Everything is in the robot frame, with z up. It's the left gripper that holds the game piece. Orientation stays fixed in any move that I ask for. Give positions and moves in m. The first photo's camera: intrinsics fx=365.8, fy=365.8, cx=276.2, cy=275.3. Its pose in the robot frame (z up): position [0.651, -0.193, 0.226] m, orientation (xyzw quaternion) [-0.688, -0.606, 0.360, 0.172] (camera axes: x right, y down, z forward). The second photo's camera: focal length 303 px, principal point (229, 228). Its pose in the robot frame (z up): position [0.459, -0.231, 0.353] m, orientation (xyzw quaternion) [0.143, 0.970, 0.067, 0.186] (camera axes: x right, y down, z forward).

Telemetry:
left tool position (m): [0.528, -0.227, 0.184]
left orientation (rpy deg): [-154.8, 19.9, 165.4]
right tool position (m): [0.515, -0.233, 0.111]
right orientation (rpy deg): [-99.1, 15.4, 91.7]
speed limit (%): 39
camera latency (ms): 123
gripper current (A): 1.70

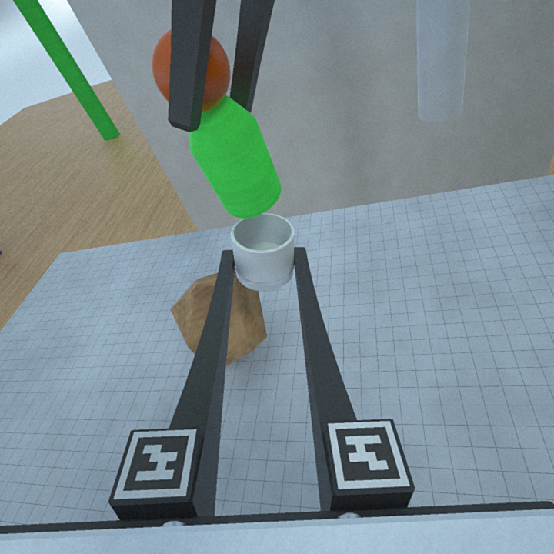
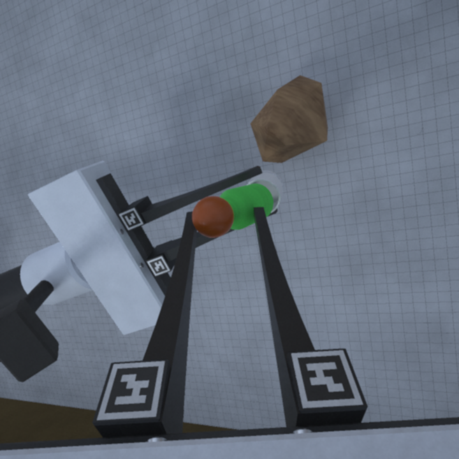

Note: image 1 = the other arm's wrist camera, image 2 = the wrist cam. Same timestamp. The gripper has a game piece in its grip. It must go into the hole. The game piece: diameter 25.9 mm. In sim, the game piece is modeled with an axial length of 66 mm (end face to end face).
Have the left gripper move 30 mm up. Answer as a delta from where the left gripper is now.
[0.000, 0.000, 0.030]

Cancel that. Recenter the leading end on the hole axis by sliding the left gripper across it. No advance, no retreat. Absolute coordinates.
[0.529, -0.224, 0.183]

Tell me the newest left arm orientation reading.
[-154.8, 19.9, 165.4]
